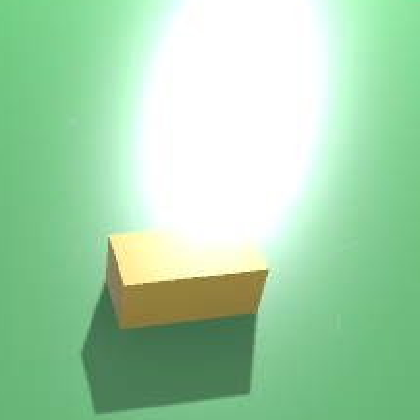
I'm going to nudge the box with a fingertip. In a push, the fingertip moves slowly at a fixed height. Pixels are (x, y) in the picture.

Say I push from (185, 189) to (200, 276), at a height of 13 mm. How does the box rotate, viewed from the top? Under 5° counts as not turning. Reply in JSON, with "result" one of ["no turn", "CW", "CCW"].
{"result": "CW"}
